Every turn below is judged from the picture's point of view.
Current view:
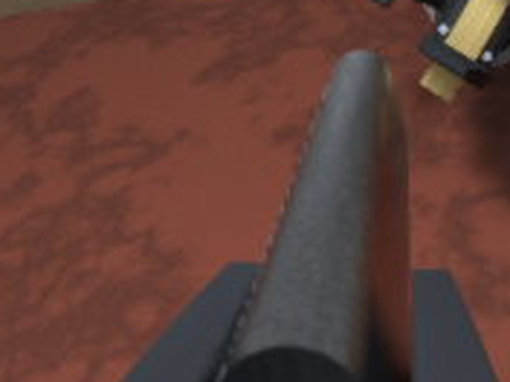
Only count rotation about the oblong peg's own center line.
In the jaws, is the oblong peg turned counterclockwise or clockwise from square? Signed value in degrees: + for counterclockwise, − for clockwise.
14
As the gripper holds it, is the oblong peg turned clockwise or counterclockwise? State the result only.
Counterclockwise
